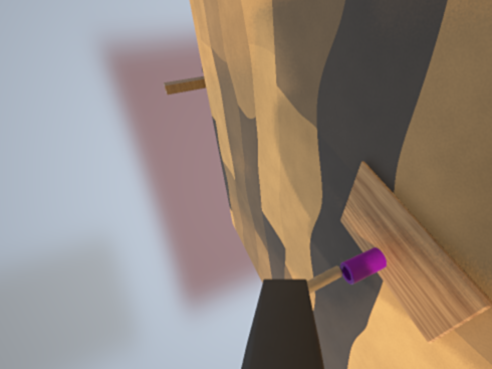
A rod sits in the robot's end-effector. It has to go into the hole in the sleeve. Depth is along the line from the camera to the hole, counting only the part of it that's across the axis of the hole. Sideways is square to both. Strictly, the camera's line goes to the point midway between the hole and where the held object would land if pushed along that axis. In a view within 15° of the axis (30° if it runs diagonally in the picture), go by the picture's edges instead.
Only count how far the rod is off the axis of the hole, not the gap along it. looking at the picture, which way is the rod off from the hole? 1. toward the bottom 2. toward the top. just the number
2
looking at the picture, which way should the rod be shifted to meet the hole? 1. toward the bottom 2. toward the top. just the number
1
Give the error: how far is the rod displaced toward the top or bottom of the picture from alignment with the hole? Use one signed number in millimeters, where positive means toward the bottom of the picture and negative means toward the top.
-2.4 mm
